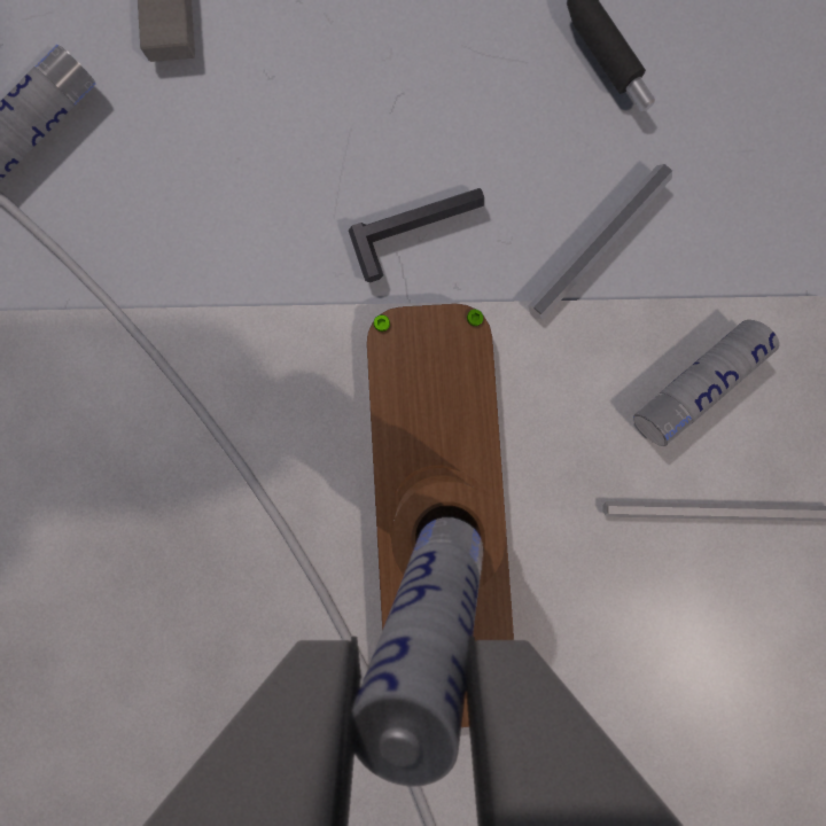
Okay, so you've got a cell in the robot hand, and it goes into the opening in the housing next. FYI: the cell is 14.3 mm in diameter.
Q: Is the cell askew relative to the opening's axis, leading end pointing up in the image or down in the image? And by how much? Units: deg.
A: up, 17.5°
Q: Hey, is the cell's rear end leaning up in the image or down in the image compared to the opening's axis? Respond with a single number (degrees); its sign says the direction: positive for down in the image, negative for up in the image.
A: 17.5
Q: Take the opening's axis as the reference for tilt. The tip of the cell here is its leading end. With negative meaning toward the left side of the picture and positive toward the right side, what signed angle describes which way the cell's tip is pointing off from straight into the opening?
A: +11.1°
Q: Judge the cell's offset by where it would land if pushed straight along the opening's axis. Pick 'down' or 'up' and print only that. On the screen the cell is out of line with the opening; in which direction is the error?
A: down
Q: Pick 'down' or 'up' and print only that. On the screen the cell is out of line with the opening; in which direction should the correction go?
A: up
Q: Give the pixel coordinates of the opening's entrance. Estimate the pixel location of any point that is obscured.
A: (448, 539)
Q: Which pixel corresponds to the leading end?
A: (450, 547)
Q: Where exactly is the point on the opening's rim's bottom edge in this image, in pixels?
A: (448, 572)
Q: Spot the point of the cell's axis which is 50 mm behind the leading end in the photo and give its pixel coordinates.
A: (400, 742)
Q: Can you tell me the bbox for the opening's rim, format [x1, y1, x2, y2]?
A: [415, 505, 481, 572]
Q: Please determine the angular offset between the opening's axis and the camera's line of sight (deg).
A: 10.6°
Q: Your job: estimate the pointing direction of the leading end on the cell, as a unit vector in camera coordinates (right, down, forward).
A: [0.19, -0.24, 0.95]
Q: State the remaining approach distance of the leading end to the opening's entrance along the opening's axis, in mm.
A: Hard to tell when looking along the axis: roughly 2 to 15 mm. A look from the side would settle it.
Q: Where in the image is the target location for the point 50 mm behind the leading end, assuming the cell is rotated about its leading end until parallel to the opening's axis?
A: (480, 628)
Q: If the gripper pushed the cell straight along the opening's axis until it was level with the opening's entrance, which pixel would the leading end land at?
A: (448, 543)
